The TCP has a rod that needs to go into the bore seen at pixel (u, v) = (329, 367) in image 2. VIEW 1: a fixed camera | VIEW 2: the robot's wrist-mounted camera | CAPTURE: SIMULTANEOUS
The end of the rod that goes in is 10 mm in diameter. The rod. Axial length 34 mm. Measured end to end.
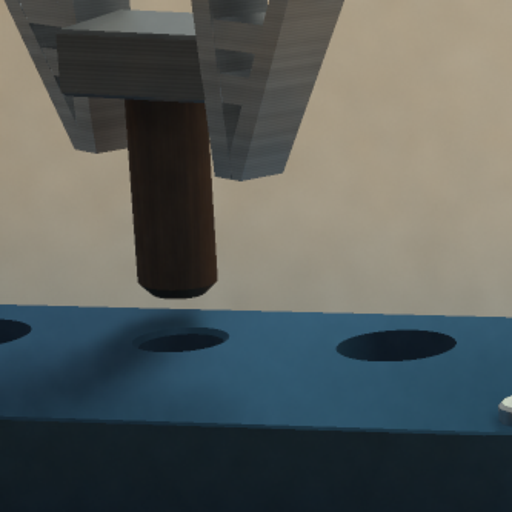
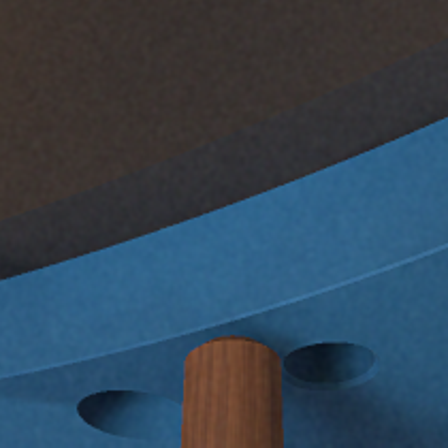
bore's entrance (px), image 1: [180, 339]
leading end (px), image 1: [178, 292]
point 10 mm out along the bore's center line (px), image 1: [172, 260]
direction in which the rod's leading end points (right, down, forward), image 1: [-0.02, 0.93, 0.36]
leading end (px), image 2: [232, 351]
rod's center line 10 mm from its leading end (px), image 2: [232, 432]
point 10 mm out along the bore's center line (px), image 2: [331, 443]
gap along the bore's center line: 2.7 mm
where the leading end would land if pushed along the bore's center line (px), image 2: [233, 331]
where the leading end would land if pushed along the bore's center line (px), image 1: [180, 312]
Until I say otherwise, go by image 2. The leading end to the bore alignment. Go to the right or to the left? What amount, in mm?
right, 10.6 mm
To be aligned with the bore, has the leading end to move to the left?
no
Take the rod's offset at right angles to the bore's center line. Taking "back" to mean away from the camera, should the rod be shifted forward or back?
back
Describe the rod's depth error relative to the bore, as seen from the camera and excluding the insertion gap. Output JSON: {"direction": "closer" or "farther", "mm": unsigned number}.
{"direction": "closer", "mm": 8.6}
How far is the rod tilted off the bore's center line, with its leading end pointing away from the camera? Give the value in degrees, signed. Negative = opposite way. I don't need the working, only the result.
1
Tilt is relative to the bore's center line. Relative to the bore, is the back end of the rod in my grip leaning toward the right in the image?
Yes
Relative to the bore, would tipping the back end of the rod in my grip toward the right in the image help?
No
